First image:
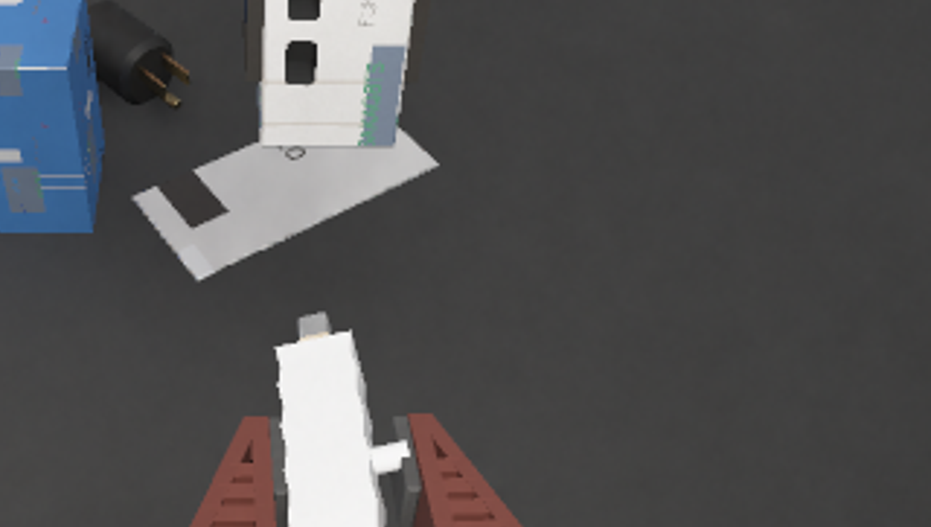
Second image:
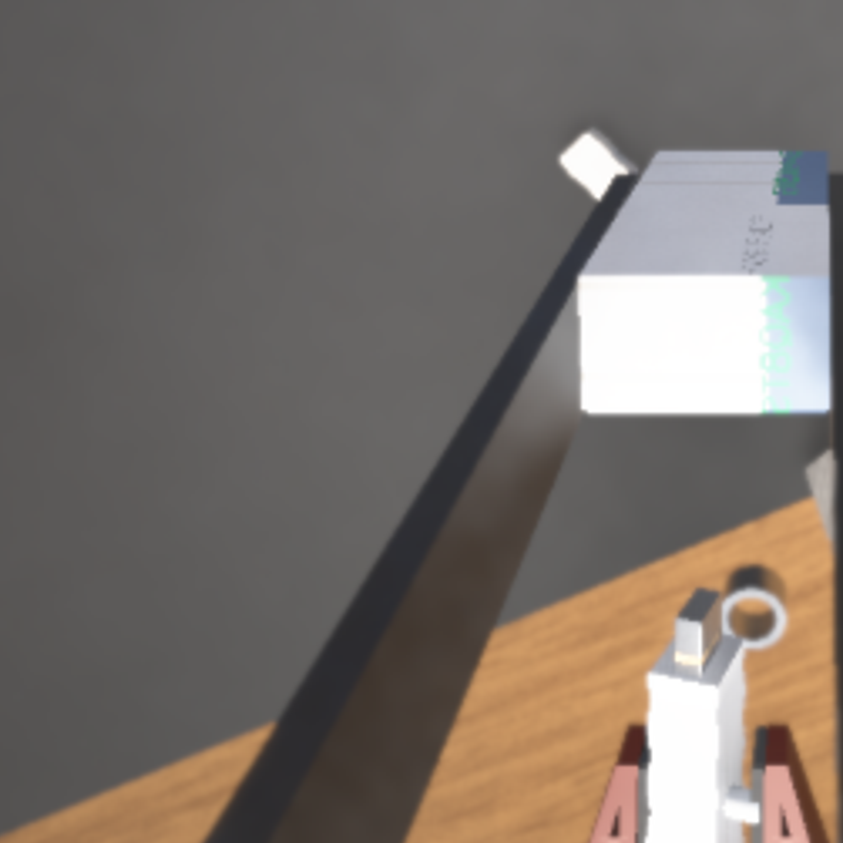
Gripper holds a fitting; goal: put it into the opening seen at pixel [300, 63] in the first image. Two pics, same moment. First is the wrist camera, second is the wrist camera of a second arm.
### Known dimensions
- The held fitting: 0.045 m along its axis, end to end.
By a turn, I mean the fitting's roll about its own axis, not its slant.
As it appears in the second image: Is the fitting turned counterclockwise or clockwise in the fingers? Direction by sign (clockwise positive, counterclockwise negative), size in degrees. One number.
15.7

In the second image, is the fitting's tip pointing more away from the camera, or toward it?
Toward

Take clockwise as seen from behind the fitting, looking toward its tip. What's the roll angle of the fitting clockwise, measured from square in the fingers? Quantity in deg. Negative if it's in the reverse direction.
-15.7
